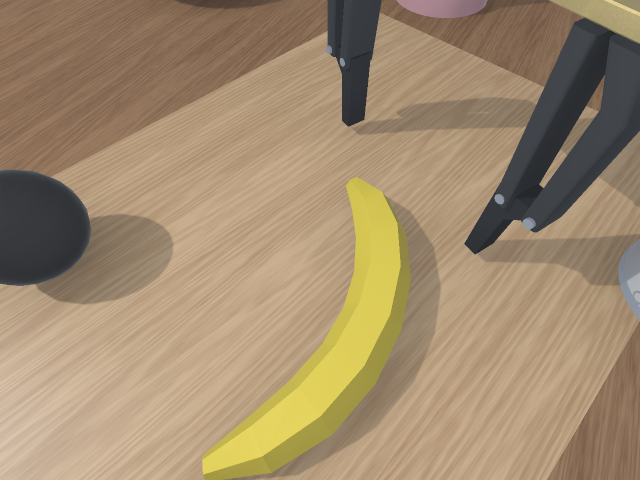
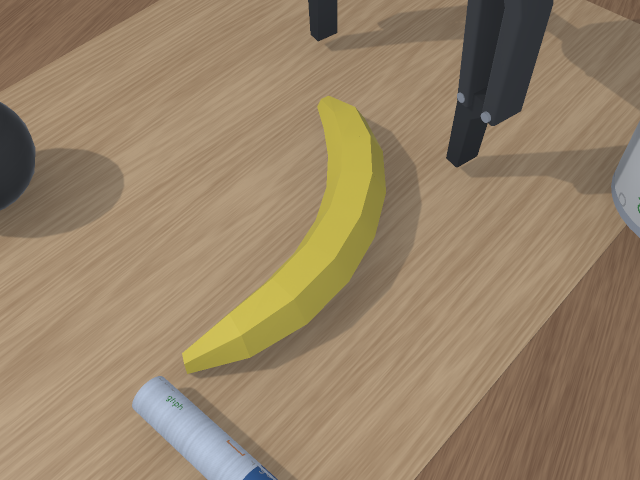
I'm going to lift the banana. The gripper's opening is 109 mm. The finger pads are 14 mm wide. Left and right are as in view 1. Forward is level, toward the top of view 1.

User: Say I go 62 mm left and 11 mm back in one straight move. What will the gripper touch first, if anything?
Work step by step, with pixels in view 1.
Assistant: Path of the gripper's tip: (408, 173) to (305, 189)
Height above the table: 8 mm to 8 mm
After 33 mm, a finger hits the banana at (406, 250).
Answer: The banana
